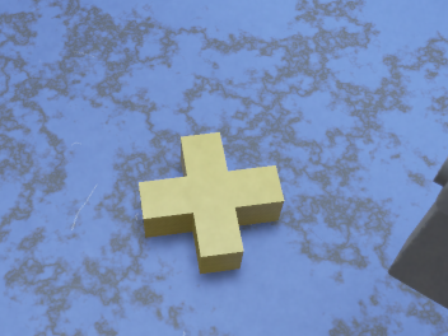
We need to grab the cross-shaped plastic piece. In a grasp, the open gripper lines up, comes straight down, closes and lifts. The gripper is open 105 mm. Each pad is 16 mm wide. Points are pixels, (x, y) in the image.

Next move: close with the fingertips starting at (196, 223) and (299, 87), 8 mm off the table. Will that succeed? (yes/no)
no
